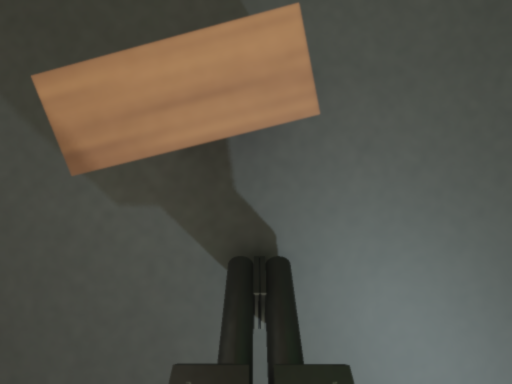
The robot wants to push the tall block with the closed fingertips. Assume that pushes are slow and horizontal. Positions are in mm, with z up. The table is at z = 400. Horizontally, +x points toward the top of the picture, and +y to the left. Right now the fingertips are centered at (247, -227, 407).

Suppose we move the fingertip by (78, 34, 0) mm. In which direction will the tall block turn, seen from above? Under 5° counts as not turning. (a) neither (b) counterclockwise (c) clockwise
c

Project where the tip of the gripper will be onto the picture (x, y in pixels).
(162, 73)

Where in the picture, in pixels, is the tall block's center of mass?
(207, 96)
